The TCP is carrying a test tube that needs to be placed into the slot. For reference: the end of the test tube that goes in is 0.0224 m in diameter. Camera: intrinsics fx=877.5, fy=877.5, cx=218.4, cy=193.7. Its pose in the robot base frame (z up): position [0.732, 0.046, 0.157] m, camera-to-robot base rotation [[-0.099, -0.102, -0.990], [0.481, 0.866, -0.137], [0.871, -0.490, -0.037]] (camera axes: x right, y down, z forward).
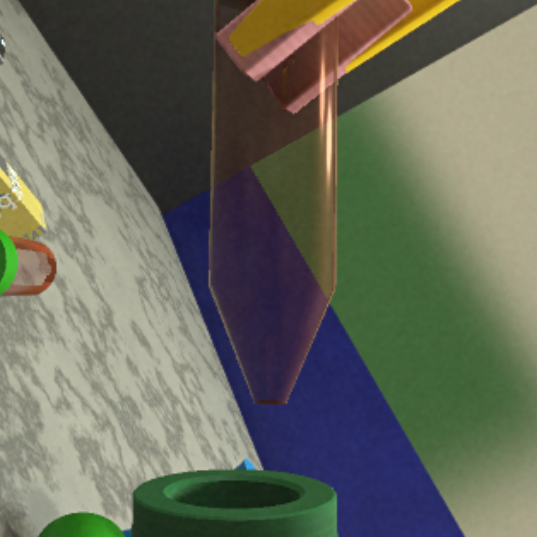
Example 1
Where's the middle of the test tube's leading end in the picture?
(270, 402)
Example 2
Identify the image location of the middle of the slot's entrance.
(234, 490)
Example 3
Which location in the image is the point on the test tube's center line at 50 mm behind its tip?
(274, 120)
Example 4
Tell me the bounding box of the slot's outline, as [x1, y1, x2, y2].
[168, 475, 300, 507]
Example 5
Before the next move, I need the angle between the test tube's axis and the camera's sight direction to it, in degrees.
82°
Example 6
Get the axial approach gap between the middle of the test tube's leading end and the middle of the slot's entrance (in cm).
1.5 cm
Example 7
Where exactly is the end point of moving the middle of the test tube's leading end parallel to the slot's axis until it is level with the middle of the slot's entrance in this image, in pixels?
(270, 492)
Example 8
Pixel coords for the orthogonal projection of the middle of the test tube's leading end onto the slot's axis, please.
(234, 401)
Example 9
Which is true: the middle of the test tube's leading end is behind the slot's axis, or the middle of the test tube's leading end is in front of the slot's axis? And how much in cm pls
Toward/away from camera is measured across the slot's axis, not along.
in front, 0.1 cm
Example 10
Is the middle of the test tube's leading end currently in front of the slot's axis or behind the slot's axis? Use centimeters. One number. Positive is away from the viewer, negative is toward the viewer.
-0.1
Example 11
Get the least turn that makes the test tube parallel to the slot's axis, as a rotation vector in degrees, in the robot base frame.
[1, 0, 0]
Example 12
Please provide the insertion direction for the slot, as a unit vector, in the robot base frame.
[-0.01, 0.88, -0.48]
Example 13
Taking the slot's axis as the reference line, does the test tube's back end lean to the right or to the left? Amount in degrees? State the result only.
right, 1°
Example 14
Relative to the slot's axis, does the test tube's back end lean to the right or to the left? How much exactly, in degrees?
right, 1°
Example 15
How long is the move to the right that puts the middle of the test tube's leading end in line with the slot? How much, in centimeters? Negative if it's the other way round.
-0.6
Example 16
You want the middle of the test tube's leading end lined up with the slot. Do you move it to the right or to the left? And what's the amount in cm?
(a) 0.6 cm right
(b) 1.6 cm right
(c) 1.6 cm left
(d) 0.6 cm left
d
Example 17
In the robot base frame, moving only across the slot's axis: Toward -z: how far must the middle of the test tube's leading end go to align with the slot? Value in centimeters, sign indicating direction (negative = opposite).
+0.6
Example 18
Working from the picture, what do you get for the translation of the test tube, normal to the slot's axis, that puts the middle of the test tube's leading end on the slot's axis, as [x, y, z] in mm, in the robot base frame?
[-1.0, -3.1, -5.6]
